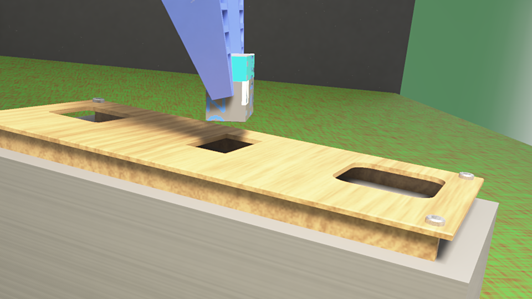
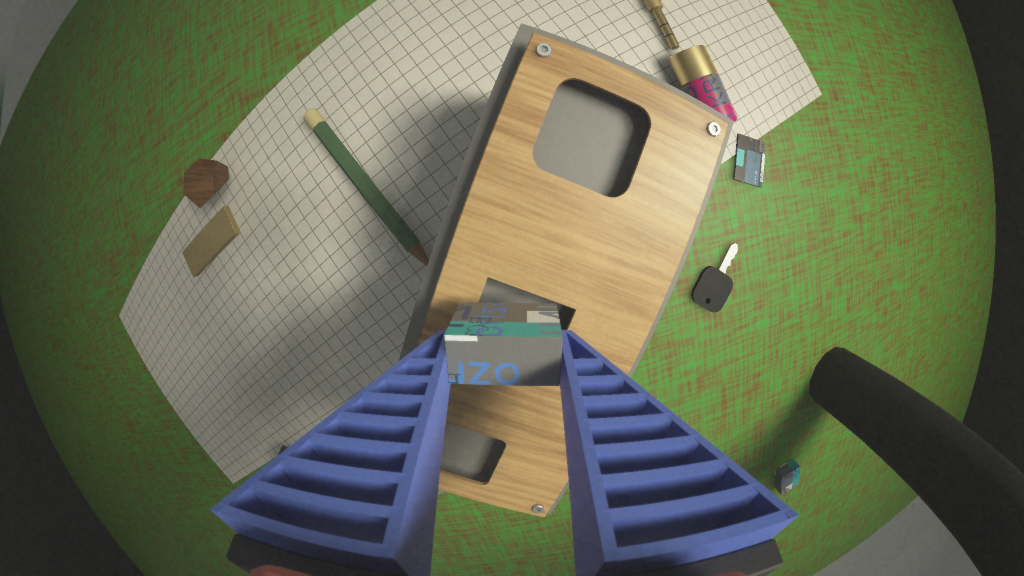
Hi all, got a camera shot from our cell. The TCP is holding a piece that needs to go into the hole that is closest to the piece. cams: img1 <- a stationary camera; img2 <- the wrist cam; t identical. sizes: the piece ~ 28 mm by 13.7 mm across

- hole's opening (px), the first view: (226, 142)
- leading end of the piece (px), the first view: (230, 116)
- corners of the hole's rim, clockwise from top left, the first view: (185, 144), (226, 133), (263, 141), (225, 153)
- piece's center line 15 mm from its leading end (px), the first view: (231, 75)
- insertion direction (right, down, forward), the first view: [-0.12, 0.97, 0.22]
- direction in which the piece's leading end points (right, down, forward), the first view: [-0.03, 0.98, 0.18]
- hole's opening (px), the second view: (523, 316)
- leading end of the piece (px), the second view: (507, 324)
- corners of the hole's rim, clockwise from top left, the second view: (487, 276), (576, 309), (557, 352), (471, 322)
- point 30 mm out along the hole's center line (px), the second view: (526, 352)
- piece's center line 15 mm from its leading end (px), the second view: (505, 347)
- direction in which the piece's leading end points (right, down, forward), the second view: [0.04, -0.32, 0.95]
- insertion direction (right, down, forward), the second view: [0.01, -0.23, 0.97]
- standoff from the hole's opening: 8.9 mm
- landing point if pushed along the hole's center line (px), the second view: (508, 315)
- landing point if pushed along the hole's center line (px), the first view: (228, 140)
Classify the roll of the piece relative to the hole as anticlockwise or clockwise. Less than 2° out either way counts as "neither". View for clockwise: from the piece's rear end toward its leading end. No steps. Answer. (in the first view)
anticlockwise
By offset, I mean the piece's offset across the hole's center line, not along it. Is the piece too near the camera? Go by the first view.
No
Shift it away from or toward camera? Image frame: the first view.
Toward
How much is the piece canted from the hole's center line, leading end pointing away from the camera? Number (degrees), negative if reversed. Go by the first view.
-3
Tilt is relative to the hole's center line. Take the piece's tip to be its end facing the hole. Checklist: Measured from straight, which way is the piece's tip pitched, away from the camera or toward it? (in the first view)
The tip is pitched 3° toward the camera.
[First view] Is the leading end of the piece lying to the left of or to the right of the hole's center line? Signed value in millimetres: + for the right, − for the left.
0.7
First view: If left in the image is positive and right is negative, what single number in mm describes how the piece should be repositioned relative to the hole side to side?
+0.7 mm
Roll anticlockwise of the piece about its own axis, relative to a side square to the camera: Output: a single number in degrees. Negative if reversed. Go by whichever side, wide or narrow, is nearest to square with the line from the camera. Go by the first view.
-7
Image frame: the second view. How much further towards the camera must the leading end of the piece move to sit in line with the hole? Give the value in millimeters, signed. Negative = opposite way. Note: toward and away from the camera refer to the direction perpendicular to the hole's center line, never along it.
-0.2
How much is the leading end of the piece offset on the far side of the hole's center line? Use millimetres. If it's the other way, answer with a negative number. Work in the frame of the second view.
-0.2
